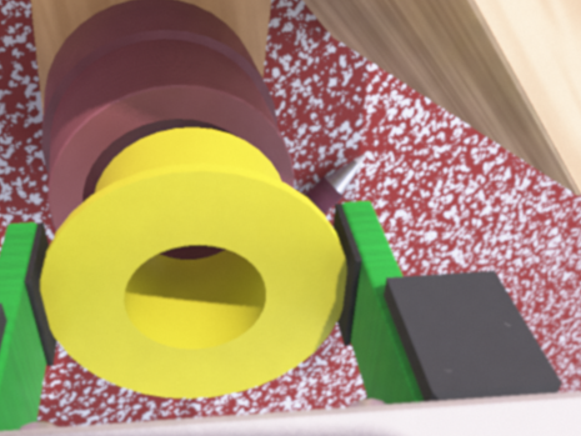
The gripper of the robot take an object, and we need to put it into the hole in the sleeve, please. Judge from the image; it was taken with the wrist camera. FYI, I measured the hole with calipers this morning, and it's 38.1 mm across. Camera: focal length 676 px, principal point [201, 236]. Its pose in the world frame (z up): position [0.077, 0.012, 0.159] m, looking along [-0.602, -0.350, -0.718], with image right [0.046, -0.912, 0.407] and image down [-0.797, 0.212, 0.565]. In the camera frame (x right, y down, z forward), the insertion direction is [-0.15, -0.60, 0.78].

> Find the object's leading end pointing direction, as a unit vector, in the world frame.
[0.01, -0.36, -0.93]
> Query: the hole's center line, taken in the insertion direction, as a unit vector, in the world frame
[0.00, -0.26, -0.96]
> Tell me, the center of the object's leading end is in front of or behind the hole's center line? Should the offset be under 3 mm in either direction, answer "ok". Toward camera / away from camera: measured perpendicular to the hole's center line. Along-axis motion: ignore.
In front
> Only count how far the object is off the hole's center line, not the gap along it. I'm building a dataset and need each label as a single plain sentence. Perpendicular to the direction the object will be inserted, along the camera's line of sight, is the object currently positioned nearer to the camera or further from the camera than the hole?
It is positioned nearer to the camera.
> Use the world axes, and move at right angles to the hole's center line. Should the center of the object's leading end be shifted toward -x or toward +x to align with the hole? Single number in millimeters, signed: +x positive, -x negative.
-4.6
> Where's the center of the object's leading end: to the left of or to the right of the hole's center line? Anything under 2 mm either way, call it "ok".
Right
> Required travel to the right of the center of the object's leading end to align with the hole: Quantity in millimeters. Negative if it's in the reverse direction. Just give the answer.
-2.4
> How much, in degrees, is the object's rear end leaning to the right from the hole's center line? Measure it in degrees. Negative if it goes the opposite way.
-6
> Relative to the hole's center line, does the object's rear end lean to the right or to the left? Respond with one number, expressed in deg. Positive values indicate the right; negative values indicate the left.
-6
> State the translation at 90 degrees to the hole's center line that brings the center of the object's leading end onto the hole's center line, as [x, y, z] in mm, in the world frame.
[-4.6, 1.4, -0.4]
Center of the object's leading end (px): [189, 213]
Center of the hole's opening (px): [174, 200]
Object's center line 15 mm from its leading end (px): [193, 263]
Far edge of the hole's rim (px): [190, 267]
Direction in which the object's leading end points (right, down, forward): [-0.05, -0.61, 0.79]
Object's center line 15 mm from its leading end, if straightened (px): [201, 262]
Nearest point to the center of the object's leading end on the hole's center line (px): [181, 233]
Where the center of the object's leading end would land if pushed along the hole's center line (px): [182, 181]
